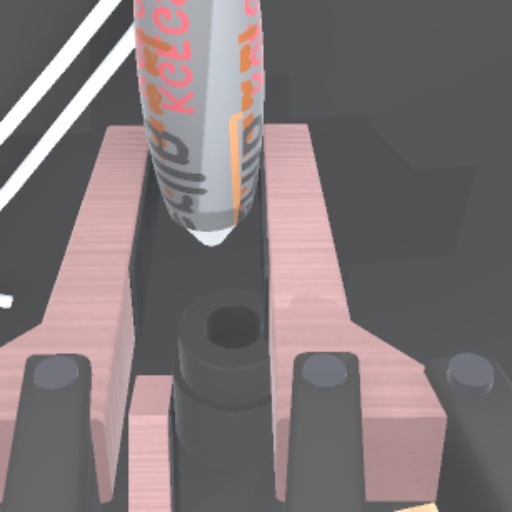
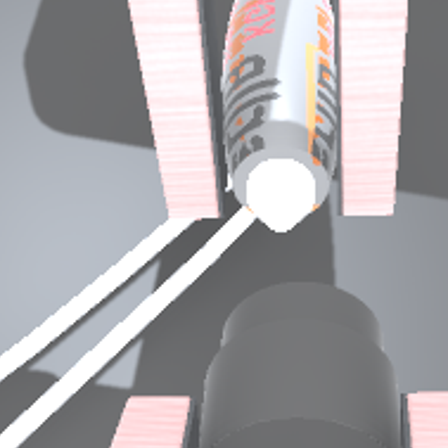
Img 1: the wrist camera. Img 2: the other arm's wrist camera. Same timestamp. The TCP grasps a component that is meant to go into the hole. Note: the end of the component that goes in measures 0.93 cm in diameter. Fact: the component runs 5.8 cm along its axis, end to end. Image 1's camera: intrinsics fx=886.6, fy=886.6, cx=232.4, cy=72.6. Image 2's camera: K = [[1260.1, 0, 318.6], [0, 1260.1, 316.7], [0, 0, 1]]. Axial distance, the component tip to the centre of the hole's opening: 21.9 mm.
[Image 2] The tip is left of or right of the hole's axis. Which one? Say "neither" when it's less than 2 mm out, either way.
left
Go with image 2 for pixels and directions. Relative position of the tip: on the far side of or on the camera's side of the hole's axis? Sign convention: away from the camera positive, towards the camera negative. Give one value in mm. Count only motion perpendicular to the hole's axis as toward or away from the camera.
-1.9
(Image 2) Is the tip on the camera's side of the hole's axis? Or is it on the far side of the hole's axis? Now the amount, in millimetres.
1.9 mm to the camera's side
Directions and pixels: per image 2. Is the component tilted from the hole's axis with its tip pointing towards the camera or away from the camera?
away
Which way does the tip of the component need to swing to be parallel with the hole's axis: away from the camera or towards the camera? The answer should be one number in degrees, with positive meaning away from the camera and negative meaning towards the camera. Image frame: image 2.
-4.5
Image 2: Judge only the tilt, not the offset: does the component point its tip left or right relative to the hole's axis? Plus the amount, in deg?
1.5° right
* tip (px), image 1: (211, 237)
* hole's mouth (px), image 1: (233, 326)
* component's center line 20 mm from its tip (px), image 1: (205, 140)
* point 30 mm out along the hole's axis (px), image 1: (231, 189)
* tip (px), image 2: (280, 220)
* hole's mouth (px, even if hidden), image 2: (302, 340)
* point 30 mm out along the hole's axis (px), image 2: (306, 196)
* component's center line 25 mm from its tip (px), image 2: (281, 108)
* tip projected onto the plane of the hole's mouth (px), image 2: (275, 328)
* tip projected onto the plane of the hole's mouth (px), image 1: (215, 335)
